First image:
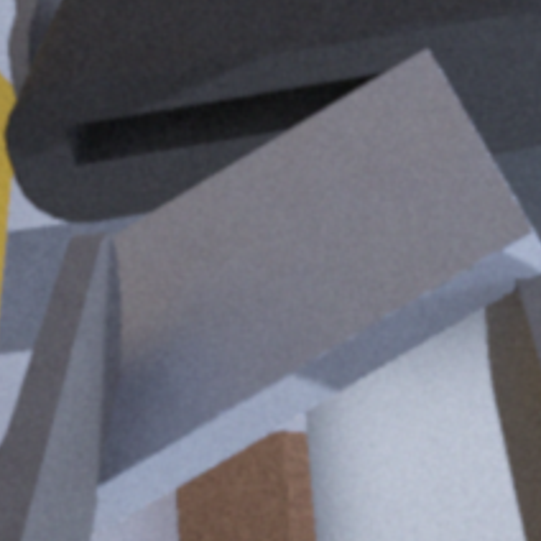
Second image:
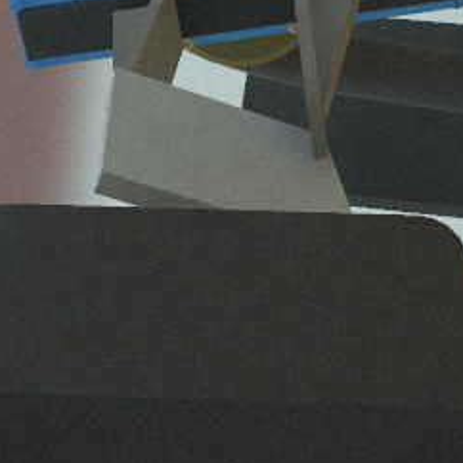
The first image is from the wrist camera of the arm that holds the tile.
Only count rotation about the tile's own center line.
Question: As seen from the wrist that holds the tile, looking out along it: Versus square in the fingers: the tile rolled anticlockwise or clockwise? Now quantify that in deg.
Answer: anticlockwise, 30 degrees
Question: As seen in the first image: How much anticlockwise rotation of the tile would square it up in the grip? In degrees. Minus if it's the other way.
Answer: -30
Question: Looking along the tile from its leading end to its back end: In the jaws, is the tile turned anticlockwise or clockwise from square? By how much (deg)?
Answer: clockwise, 30 degrees
